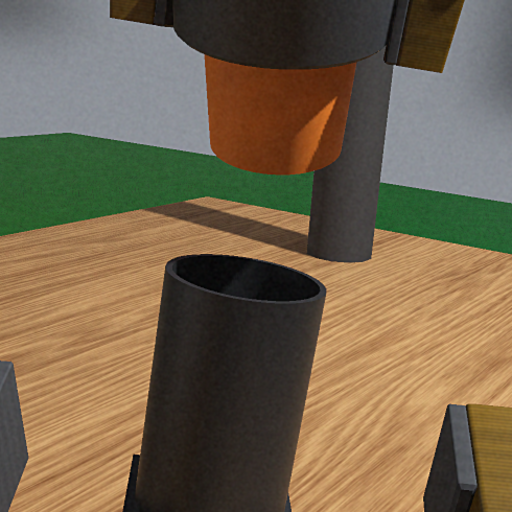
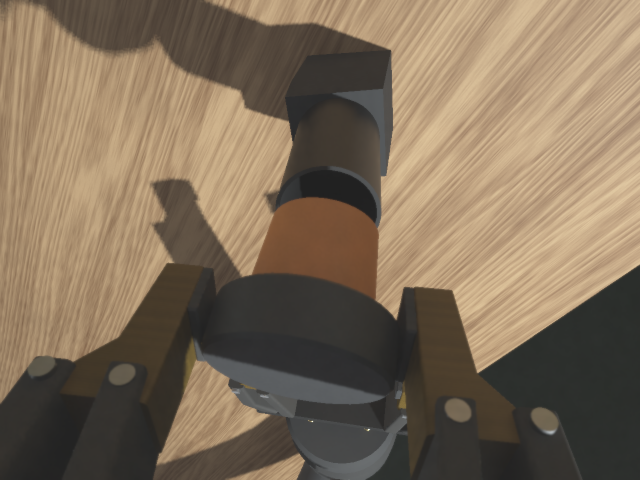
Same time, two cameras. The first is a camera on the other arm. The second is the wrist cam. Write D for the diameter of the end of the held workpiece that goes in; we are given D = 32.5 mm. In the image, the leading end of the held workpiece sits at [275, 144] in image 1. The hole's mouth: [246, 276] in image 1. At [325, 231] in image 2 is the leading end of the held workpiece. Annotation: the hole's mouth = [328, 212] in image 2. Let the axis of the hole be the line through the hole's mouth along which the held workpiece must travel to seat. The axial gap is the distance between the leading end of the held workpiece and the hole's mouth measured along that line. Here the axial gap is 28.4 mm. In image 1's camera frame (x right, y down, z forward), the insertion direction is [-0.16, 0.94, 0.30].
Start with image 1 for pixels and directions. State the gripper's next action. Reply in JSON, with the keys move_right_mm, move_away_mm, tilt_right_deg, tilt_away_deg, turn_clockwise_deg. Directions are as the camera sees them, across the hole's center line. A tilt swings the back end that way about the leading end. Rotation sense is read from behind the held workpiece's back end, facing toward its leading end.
{"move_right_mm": -1.6, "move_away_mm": -13.3, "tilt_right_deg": 6, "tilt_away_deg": 19, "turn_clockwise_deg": 0}
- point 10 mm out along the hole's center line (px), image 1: [253, 233]
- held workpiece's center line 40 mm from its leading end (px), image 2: [296, 372]
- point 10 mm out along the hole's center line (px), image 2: [325, 230]
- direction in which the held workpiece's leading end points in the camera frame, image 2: [0.17, -0.83, 0.53]
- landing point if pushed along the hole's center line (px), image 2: [332, 179]
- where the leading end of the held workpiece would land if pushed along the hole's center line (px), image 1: [255, 263]

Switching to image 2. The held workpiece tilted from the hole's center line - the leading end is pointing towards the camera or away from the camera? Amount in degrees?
towards, 20°
